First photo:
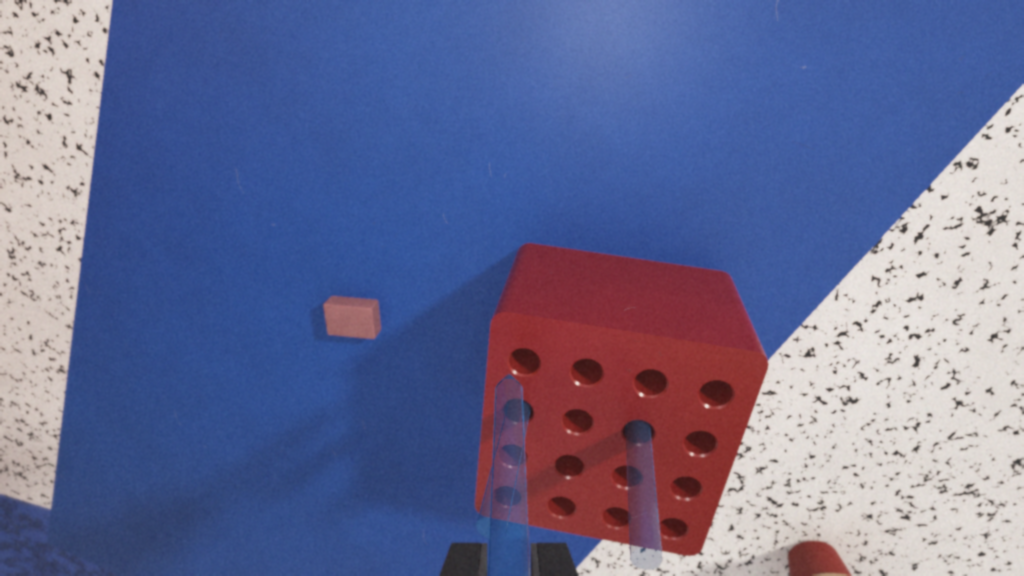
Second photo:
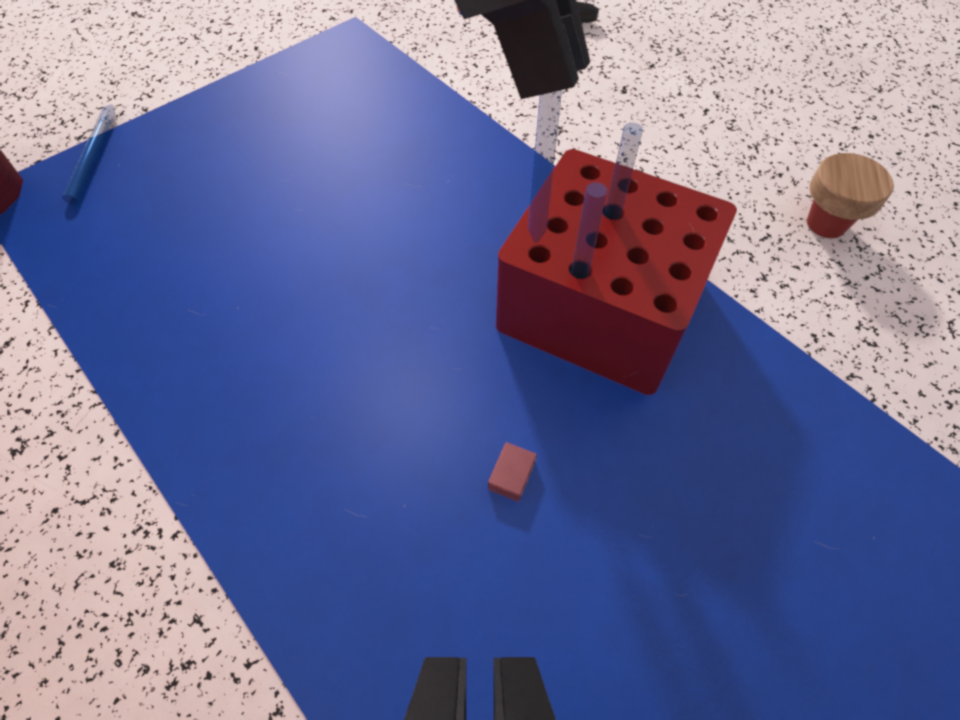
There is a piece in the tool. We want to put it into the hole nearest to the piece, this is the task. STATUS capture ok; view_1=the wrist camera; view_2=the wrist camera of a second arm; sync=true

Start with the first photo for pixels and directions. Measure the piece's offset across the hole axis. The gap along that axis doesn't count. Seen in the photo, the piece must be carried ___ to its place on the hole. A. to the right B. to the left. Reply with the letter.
A
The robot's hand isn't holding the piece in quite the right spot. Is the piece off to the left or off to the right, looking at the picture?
It's off to the left.
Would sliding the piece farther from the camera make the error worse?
No
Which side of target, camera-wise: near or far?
Near.
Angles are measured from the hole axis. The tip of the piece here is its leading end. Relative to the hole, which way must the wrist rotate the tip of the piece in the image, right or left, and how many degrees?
Right, 8 degrees
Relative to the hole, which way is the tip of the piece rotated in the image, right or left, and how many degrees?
Left, 8 degrees
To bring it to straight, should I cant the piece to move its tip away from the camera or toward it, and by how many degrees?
Tip toward the camera, 5°
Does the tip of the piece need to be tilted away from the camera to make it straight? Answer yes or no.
no
